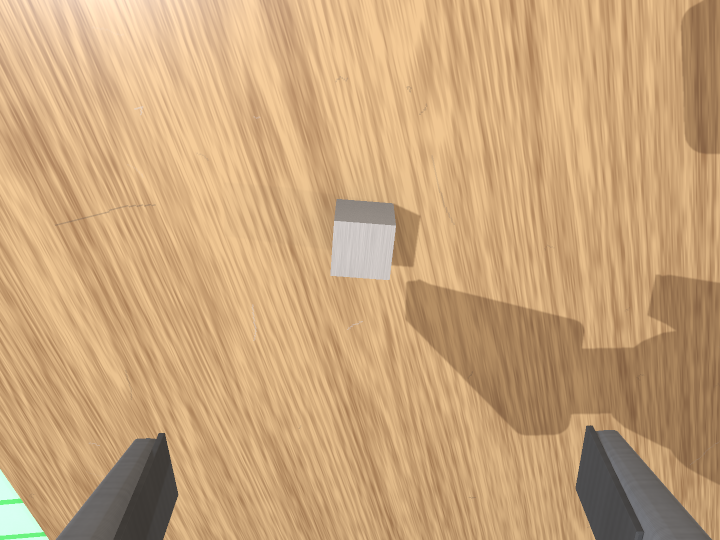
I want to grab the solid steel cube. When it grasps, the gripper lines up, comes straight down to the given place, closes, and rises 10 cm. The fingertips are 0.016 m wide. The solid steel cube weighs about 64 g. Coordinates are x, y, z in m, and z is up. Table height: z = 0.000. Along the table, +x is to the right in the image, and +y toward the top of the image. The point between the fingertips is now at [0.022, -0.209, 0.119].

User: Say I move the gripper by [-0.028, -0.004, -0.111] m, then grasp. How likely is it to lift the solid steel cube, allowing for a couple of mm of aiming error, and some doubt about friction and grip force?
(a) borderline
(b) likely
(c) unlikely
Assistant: b

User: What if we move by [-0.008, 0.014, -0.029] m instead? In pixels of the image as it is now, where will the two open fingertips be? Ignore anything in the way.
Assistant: [162, 321] and [511, 314]

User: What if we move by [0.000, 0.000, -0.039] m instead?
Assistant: [215, 348] and [530, 341]

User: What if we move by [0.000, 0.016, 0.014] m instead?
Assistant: [134, 450] and [624, 442]
